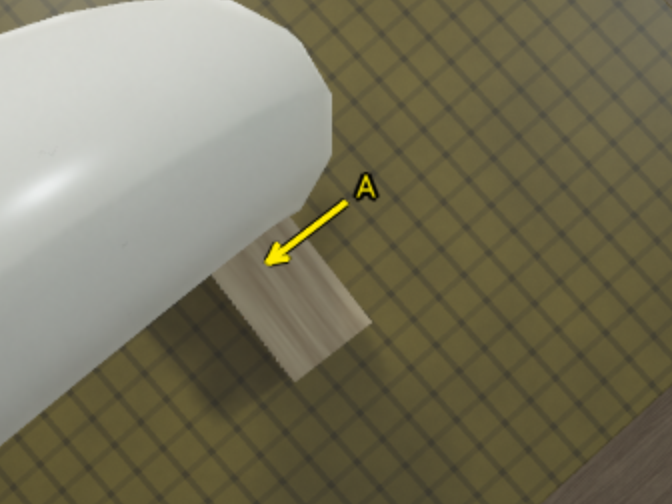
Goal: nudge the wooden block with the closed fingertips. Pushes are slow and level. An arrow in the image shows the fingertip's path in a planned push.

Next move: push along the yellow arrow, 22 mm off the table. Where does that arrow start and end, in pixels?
From (344, 203) to (269, 261)

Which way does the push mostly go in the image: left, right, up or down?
left

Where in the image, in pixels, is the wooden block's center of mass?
(285, 295)

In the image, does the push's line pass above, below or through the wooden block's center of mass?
Above it

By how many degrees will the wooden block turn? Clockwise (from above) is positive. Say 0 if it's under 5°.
-33
